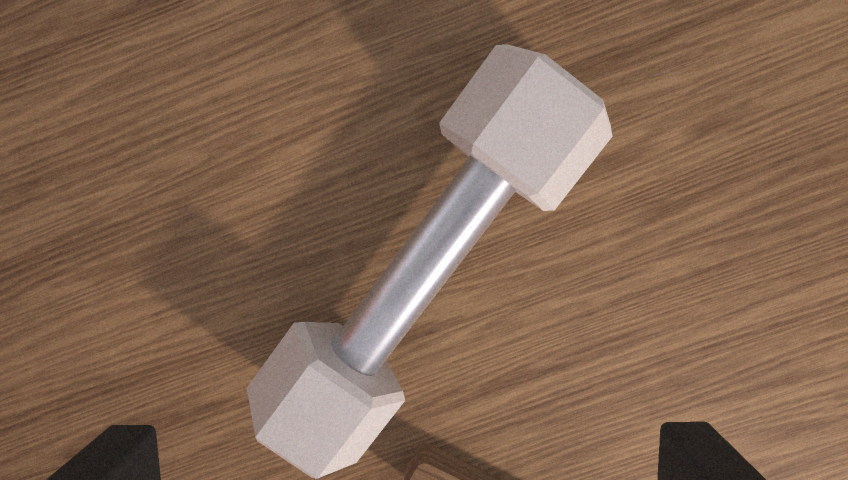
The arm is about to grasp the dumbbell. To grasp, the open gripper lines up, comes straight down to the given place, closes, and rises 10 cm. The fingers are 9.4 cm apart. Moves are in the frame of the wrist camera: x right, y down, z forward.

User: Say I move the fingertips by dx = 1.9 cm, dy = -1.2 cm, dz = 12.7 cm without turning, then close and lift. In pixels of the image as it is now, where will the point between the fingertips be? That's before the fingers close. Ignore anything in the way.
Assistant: (461, 313)

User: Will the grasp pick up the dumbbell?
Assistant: No

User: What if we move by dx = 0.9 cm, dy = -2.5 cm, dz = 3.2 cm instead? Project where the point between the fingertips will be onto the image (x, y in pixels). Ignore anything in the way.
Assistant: (446, 313)

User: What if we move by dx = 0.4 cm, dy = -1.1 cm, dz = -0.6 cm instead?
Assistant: (428, 420)

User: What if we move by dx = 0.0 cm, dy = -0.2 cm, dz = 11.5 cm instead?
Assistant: (415, 342)

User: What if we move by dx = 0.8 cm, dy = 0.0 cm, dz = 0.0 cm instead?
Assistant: (449, 466)

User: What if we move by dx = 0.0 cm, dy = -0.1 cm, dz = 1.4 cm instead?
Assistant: (408, 432)

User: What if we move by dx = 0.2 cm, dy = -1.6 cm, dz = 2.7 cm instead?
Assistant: (417, 352)
